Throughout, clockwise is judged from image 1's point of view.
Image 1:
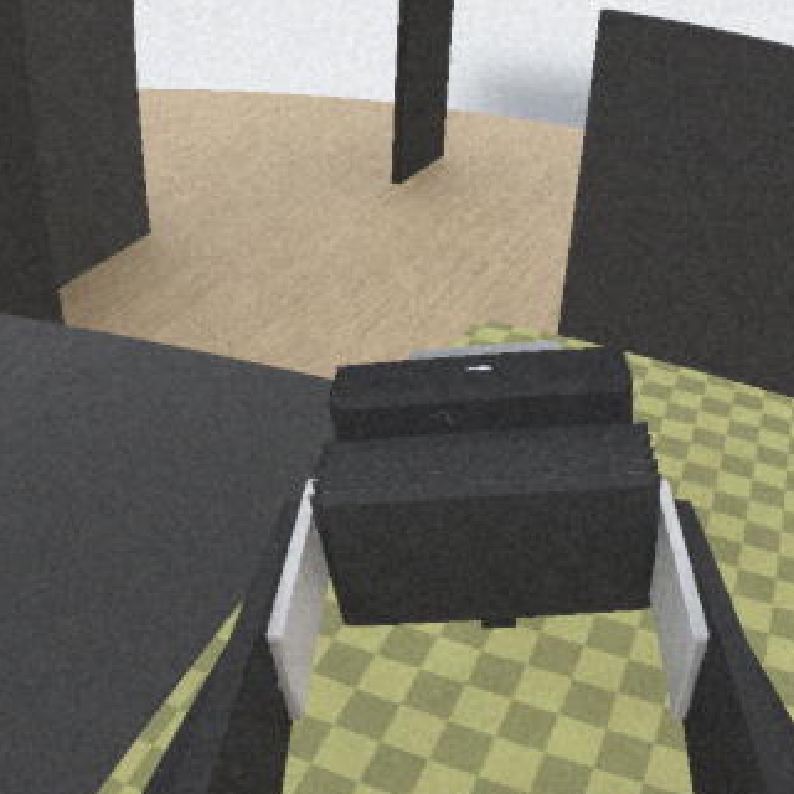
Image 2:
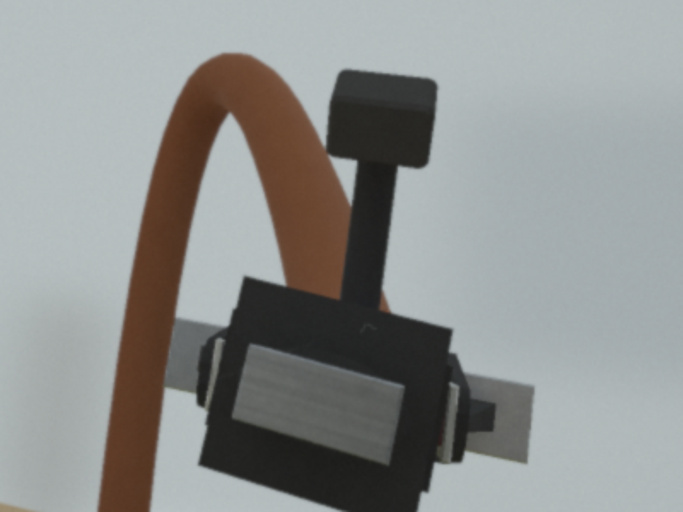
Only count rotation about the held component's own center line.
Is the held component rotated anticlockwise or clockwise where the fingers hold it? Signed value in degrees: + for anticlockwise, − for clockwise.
4

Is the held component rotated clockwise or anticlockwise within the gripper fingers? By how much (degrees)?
4 degrees anticlockwise

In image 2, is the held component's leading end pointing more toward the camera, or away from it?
Toward
